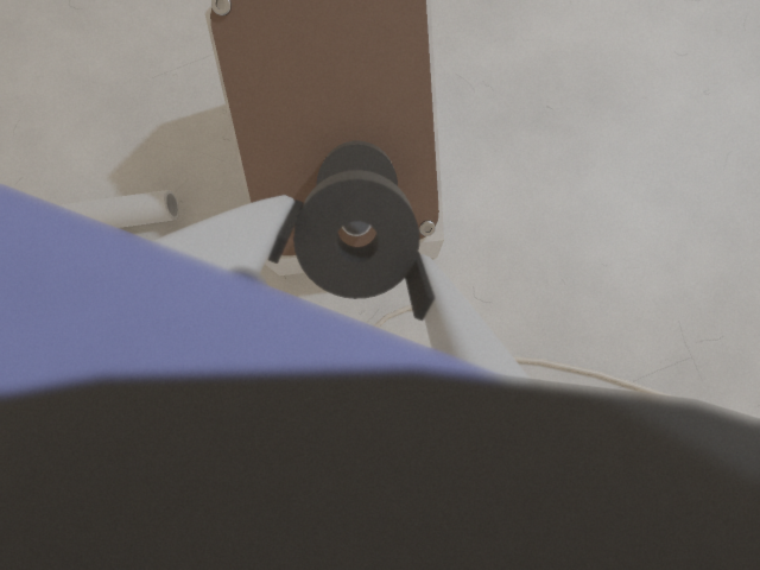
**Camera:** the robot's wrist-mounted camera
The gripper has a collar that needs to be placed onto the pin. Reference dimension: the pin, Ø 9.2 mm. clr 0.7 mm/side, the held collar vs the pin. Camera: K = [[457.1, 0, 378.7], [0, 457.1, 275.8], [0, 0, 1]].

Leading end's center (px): [357, 228]
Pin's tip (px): [356, 221]
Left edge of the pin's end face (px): [342, 221]
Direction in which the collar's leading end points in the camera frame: [-0.04, -0.40, 0.92]
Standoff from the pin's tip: 8.2 mm
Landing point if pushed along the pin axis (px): [357, 219]
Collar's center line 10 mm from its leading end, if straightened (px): [356, 240]
